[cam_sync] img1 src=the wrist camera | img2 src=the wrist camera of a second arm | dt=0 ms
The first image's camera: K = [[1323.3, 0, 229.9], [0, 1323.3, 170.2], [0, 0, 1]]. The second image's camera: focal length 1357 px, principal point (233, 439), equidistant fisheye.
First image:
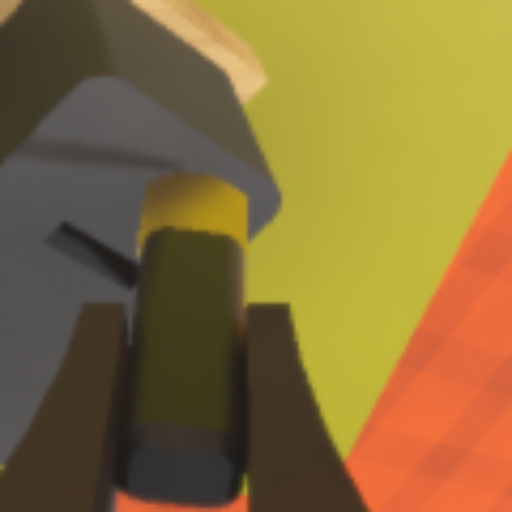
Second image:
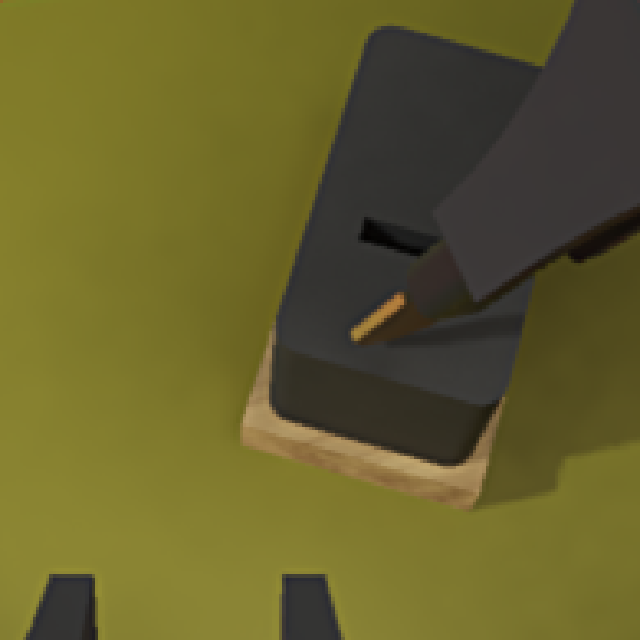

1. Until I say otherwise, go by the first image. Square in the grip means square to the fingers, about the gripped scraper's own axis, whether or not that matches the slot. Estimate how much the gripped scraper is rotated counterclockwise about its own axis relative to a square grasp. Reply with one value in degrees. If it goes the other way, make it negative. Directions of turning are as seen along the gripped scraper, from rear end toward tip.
-8
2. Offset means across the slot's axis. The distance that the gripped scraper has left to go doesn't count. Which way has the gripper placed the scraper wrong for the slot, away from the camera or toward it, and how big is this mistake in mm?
Toward the camera, 13.7 mm.
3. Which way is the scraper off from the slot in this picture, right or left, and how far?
Right, 22.0 mm
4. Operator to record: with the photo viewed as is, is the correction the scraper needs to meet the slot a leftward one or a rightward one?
Leftward
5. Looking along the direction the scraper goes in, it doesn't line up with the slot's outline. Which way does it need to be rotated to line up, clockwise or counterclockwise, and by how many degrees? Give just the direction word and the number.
clockwise 35
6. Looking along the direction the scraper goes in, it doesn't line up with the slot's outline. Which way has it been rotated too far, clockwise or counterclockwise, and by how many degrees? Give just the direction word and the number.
counterclockwise 35
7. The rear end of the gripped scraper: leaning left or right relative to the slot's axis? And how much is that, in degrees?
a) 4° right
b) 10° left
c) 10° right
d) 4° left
b
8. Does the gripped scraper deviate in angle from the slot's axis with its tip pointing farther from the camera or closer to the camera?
farther
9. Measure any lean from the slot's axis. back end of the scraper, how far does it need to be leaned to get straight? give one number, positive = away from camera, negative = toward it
+15°
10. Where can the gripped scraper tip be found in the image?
(196, 175)
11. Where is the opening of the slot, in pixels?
(97, 256)
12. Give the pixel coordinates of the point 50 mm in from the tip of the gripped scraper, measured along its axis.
(189, 314)
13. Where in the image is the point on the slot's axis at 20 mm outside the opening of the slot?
(114, 327)
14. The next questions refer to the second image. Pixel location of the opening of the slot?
(410, 242)
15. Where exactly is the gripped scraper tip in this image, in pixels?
(375, 340)
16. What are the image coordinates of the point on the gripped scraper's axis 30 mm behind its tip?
(439, 293)
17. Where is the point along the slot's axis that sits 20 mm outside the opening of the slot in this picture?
(422, 196)
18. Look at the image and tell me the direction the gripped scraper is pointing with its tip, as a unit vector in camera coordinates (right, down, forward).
[-0.30, 0.23, 0.92]
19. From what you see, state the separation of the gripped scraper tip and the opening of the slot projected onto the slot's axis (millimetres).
2.4 mm
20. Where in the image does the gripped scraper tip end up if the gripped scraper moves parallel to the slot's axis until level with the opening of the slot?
(374, 345)
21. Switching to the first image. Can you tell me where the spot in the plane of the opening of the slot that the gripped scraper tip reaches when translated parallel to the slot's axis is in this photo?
(194, 168)
